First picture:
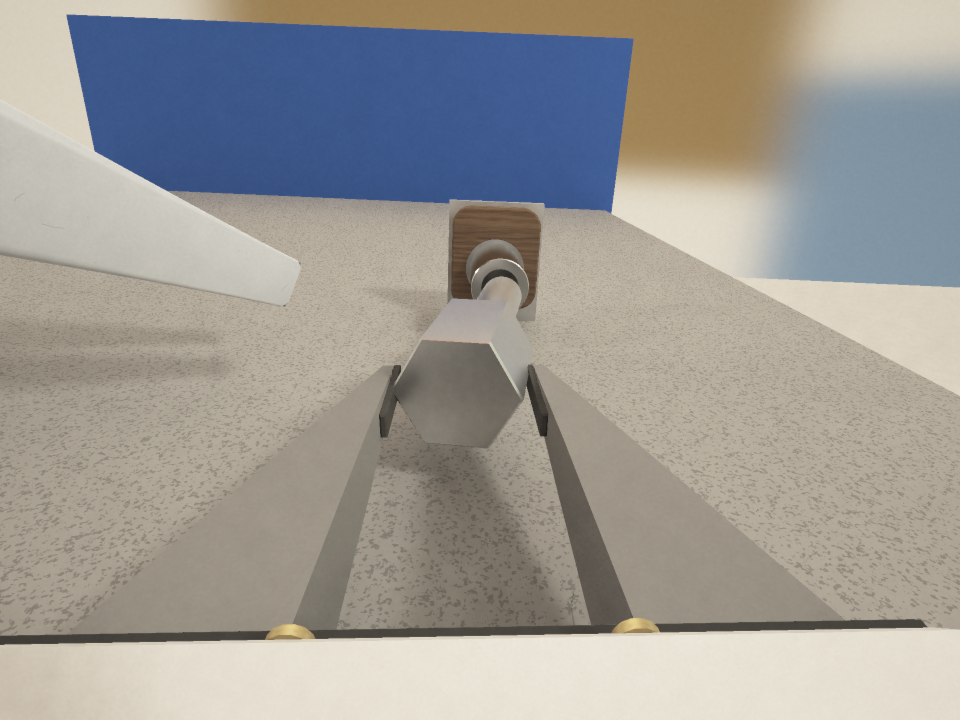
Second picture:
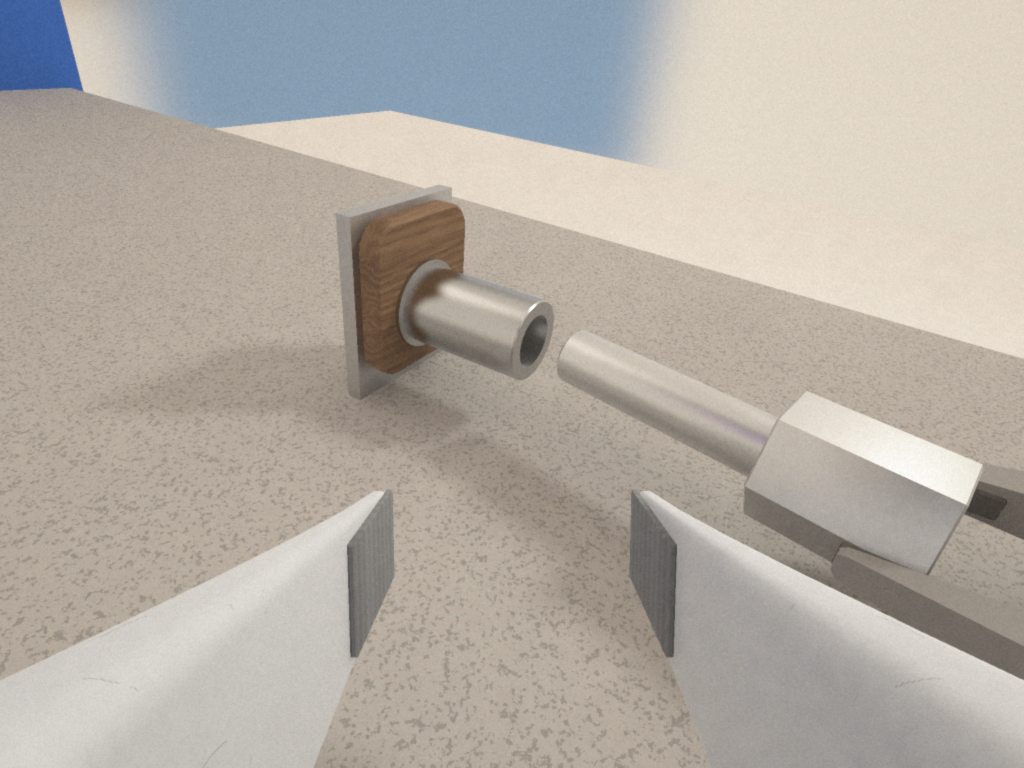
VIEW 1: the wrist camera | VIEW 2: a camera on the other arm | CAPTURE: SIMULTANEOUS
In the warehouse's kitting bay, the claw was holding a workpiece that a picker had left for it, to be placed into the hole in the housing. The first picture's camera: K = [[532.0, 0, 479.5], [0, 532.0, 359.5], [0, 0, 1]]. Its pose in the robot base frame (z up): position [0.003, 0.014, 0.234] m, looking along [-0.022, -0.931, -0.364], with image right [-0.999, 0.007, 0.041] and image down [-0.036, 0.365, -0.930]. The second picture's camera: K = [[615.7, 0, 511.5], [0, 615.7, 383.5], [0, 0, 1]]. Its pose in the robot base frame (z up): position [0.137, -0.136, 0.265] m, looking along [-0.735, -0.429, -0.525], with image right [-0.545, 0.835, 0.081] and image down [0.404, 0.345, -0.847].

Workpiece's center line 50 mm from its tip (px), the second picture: (728, 430)
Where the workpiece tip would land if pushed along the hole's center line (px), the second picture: (534, 341)
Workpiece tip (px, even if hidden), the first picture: (502, 295)
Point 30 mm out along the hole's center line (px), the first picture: (504, 306)
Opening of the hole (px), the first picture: (499, 287)
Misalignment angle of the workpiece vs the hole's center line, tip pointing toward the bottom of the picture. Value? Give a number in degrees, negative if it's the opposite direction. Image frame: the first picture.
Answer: 0
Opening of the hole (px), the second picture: (533, 341)
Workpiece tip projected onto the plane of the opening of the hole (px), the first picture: (500, 287)
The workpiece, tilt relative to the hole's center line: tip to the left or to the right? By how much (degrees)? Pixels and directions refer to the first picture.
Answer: Right, 10°
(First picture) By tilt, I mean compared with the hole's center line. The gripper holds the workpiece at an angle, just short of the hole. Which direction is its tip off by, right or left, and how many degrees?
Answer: Right, 10 degrees
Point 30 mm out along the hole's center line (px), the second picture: (624, 373)
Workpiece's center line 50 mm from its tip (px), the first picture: (484, 332)
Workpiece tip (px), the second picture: (572, 354)
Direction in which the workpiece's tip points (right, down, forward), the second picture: [-0.74, -0.41, 0.54]
